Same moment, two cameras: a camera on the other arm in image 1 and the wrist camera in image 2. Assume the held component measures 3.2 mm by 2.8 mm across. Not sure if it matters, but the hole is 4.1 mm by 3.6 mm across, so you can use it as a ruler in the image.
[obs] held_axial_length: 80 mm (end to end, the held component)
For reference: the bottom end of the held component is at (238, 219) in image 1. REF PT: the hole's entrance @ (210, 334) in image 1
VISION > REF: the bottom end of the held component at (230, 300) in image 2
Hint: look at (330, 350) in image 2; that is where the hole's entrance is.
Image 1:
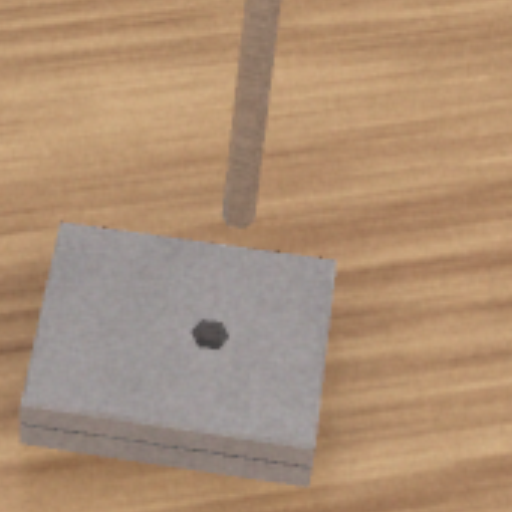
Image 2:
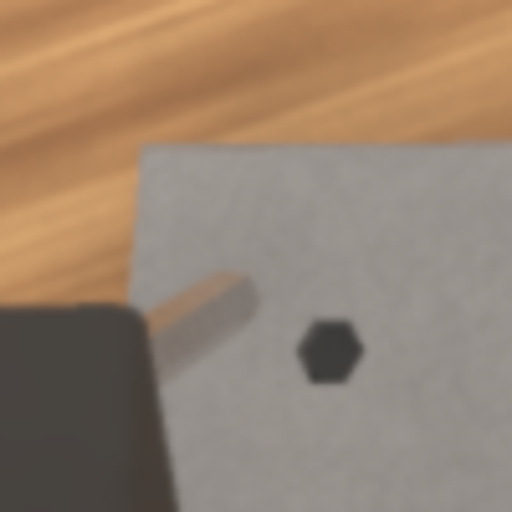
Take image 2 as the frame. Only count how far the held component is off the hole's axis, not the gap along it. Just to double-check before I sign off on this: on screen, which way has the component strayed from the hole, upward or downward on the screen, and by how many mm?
Upward, 2.0 mm

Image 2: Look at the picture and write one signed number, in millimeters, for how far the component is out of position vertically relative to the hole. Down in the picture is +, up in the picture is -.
-2.0 mm

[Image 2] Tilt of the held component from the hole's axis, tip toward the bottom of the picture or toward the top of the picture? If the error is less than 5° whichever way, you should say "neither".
Up

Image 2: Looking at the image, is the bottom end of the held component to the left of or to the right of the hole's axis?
Left

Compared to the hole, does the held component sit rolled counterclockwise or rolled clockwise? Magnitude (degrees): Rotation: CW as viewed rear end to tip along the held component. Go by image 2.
8° clockwise

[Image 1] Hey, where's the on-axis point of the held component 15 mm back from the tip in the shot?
(251, 97)

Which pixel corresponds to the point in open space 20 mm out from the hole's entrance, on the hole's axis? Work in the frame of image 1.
(222, 212)

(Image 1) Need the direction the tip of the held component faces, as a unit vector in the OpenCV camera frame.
[-0.02, 0.78, 0.62]

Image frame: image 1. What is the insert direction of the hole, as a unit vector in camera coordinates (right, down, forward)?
[0.01, 0.67, 0.74]

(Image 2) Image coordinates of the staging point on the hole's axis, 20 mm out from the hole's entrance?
(267, 341)

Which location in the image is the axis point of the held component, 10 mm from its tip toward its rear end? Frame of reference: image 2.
(187, 327)

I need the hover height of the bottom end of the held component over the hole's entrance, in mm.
21.7

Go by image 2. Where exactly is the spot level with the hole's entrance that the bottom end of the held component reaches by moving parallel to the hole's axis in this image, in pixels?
(303, 315)

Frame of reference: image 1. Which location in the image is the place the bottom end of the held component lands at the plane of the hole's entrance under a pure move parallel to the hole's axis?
(224, 352)

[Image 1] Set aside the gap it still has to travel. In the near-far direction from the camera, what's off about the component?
It's too near the camera.

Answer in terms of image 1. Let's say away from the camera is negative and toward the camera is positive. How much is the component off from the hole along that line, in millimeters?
+2.1 mm
